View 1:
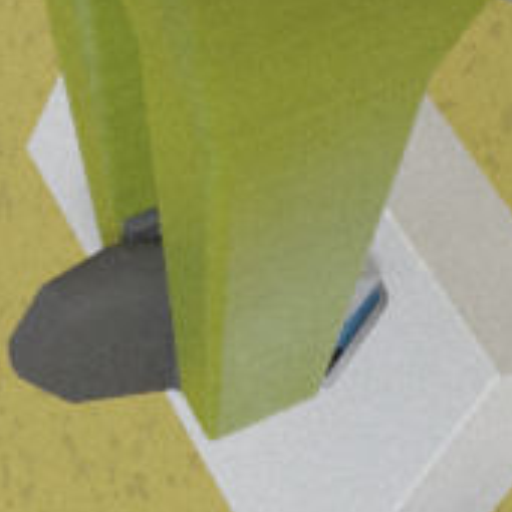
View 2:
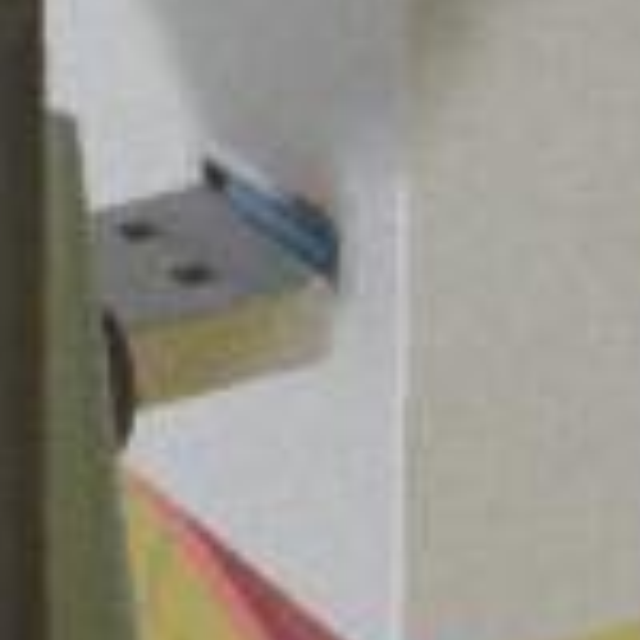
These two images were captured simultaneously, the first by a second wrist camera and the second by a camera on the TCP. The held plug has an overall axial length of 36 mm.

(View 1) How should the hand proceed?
Turn the held plug 3 deg counterclockwise, as seen from its tail end. Shift the held plug 2.3 mm toward the bottom of the picture and 2.7 mm to the far side. Then guide it straight in.
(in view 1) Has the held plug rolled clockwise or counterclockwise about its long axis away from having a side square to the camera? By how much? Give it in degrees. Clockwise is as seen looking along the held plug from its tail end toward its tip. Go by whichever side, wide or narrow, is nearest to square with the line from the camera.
counterclockwise, 35 deg
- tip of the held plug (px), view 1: [343, 297]
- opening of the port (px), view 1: [341, 320]
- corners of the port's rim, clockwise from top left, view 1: [358, 260], [381, 297], [326, 379], [304, 343]
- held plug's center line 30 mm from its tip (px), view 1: [95, 325]
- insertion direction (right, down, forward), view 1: [0.80, -0.11, 0.58]
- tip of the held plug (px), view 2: [266, 268]
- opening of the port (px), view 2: [262, 239]
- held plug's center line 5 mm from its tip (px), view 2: [178, 292]
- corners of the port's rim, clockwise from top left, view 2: [201, 151], [327, 235], [326, 330], [200, 242]
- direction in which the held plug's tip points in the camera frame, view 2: [0.87, -0.14, 0.47]
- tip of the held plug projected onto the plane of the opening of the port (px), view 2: [299, 261]
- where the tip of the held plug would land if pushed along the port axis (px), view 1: [357, 296]
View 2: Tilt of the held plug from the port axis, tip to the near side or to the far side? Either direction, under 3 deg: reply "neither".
neither
